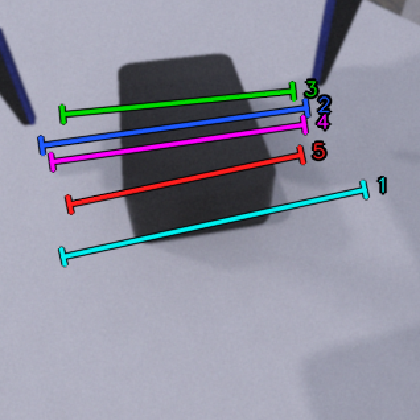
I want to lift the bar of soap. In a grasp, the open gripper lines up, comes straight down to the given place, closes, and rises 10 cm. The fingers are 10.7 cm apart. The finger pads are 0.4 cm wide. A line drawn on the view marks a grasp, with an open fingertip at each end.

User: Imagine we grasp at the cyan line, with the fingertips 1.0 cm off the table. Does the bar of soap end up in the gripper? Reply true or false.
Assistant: false
